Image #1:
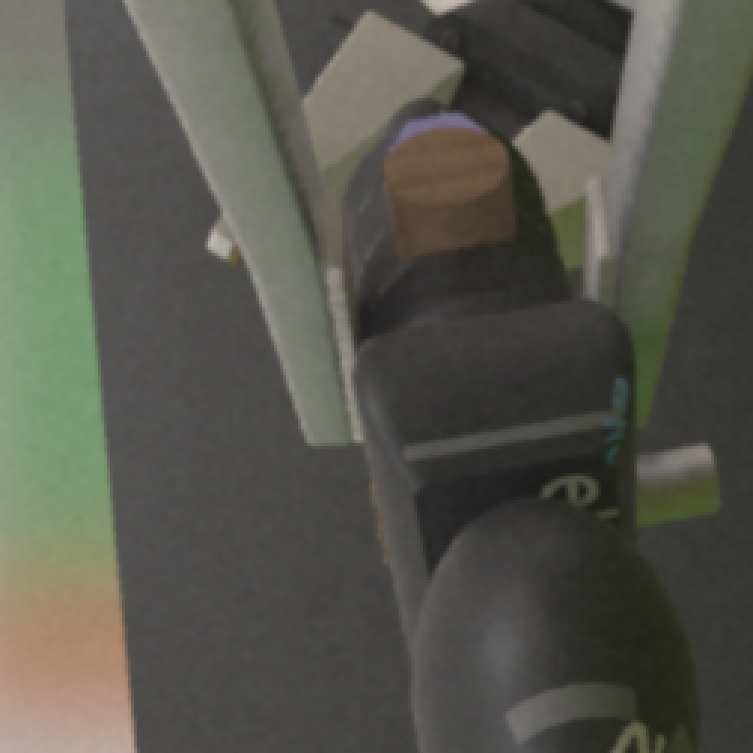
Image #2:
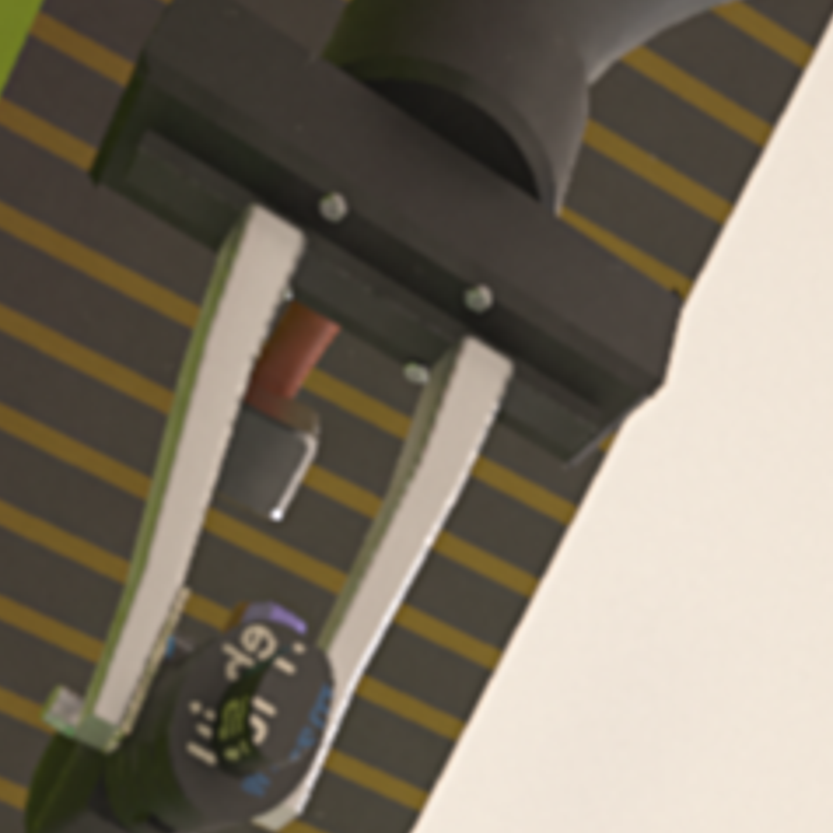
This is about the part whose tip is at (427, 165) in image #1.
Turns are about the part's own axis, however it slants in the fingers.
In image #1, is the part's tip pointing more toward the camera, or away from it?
away
